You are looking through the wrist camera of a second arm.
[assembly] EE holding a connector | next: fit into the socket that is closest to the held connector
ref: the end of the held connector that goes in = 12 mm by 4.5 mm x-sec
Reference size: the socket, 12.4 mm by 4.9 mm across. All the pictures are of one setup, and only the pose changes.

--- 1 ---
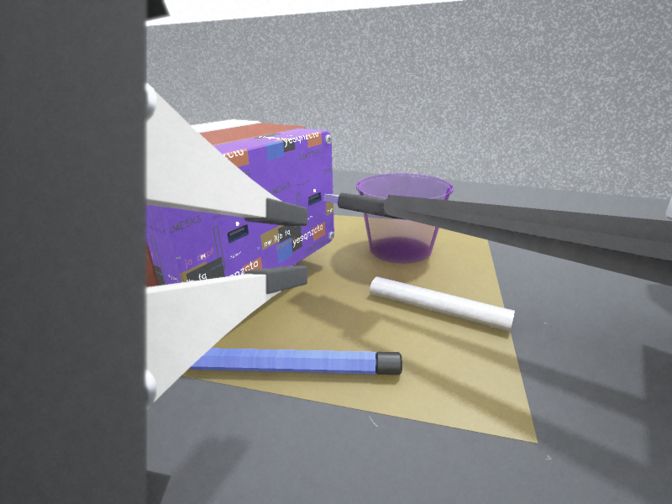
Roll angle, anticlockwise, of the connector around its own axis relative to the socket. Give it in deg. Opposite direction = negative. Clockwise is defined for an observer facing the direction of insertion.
-19
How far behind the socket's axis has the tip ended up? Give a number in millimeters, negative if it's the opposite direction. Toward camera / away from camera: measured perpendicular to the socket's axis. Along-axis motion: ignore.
-0.9
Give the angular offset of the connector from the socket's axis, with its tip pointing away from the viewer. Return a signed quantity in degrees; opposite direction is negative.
2
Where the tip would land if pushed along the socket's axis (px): [314, 195]
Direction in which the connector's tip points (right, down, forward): [-0.82, -0.21, 0.53]

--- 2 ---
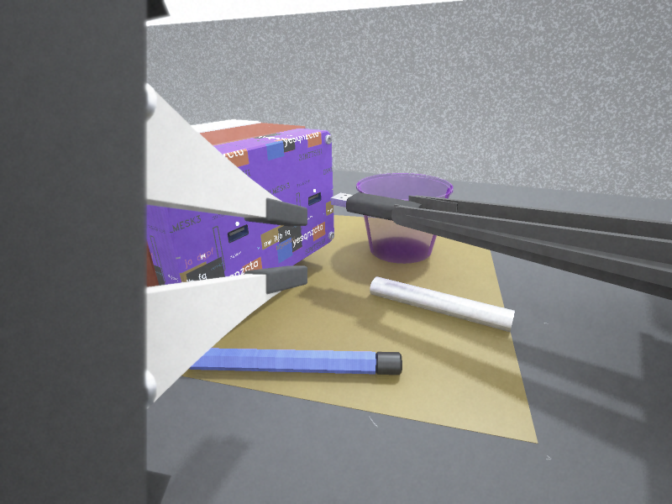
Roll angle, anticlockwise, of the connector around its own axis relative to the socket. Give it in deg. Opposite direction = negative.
-1
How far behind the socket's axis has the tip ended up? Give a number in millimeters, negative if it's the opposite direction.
5.7
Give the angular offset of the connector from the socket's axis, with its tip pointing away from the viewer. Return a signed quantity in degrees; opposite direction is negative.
-4
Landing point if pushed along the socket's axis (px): [320, 195]
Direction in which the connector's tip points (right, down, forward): [-0.87, -0.22, 0.44]

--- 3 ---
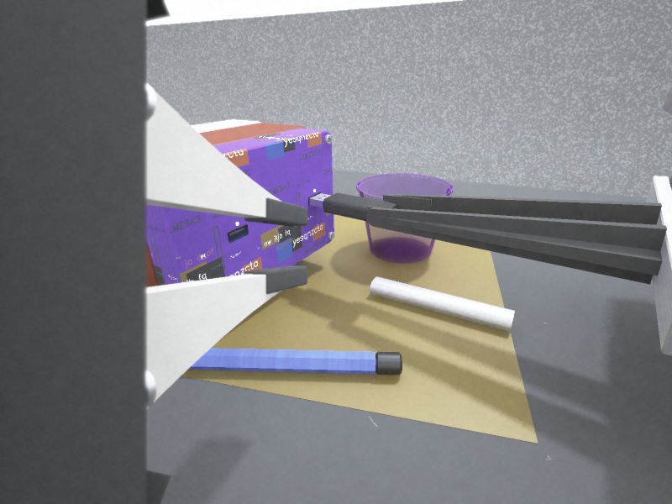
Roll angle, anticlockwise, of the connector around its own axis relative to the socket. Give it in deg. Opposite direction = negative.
0
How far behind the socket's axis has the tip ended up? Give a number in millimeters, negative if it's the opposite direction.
0.1
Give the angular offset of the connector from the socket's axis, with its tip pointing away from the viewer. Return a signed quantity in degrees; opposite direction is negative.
0
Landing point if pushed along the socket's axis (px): [314, 199]
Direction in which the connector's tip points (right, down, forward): [-0.84, -0.22, 0.50]

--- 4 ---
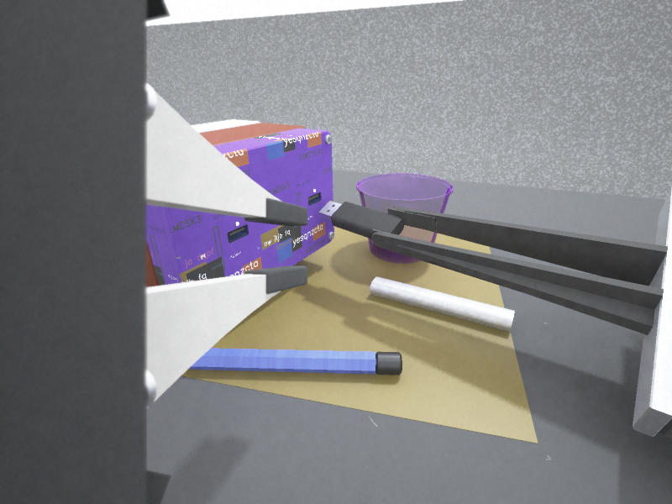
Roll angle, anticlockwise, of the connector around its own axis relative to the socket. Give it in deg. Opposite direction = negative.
23
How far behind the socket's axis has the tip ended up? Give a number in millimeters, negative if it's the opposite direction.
6.6
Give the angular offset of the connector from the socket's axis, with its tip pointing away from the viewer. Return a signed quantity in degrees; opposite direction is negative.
4
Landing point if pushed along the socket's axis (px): [319, 207]
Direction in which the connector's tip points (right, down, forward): [-0.78, -0.29, 0.55]

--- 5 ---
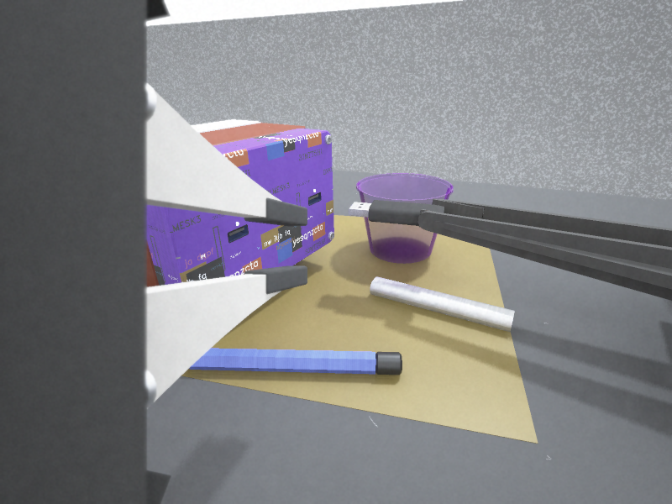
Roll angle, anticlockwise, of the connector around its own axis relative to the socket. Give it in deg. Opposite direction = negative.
0
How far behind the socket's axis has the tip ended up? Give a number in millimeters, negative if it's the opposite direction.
2.2
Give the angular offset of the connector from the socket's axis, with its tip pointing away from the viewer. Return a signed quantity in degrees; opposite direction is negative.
-16
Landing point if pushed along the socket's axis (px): [316, 201]
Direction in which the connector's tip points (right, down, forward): [-0.96, -0.11, 0.24]

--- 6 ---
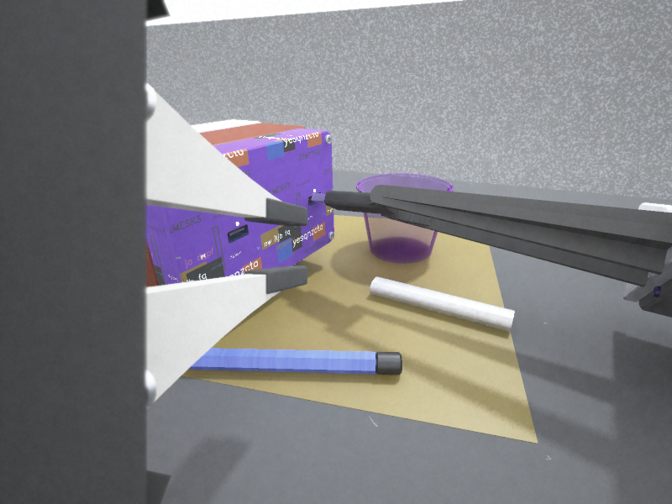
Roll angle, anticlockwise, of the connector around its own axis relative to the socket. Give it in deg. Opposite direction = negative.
-31
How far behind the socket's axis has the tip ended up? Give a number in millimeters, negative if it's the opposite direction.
0.0
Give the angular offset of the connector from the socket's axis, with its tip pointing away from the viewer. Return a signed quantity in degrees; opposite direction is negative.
4
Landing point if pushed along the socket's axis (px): [314, 198]
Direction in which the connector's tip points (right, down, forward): [-0.82, -0.13, 0.56]

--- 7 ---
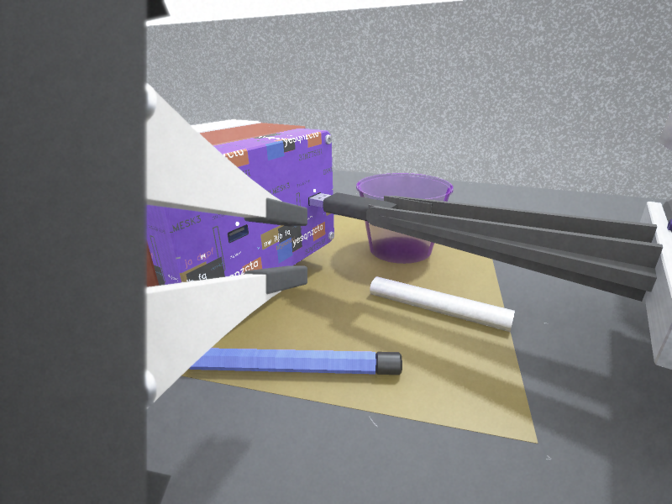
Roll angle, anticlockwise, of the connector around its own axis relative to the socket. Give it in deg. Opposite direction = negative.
0
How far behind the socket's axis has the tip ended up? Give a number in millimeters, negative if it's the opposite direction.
0.0
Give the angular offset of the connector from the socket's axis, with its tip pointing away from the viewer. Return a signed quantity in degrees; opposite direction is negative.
0
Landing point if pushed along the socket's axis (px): [314, 198]
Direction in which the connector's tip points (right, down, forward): [-0.84, -0.22, 0.50]

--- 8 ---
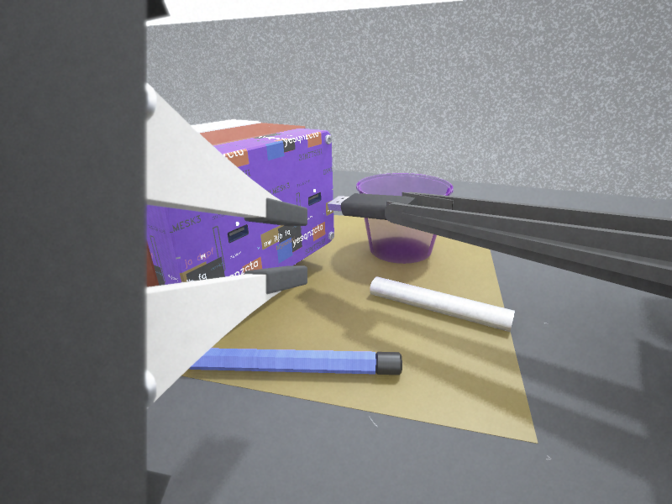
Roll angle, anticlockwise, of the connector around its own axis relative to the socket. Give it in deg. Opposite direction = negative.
8
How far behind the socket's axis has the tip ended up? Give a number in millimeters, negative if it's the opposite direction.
3.7
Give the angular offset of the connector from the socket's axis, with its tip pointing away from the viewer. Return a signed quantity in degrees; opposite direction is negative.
7
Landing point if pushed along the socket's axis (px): [318, 199]
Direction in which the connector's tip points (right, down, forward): [-0.79, -0.13, 0.60]
